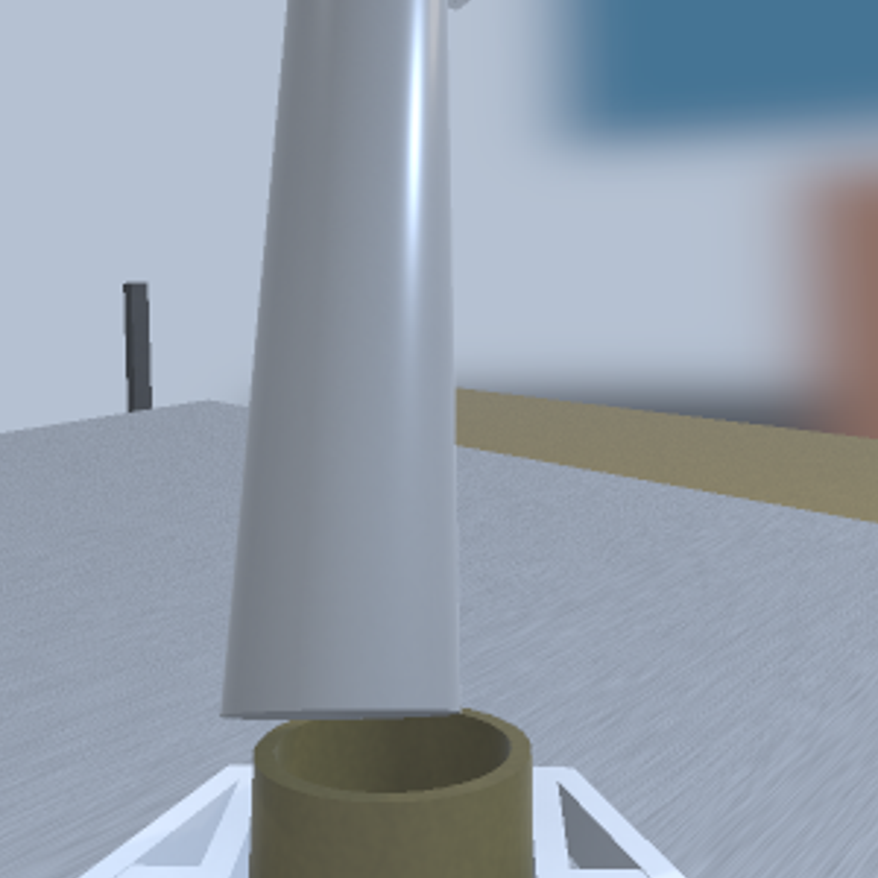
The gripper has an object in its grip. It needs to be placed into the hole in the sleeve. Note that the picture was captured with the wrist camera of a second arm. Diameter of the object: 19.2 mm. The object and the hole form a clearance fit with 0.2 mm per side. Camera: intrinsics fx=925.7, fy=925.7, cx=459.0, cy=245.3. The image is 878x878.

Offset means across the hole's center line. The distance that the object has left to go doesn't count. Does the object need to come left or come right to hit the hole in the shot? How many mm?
Right, 4.3 mm
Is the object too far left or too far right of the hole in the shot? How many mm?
Left, 4.3 mm
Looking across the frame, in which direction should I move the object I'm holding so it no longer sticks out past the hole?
To the right.
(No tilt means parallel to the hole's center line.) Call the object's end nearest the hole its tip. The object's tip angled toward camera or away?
toward
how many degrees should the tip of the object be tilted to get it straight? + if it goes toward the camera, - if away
-19°
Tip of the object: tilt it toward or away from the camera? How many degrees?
Away, 19°
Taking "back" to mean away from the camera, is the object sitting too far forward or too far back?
too far forward
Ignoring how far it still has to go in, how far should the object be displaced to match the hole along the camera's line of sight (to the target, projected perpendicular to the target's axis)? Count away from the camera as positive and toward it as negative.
+2.7 mm
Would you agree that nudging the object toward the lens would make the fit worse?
Yes
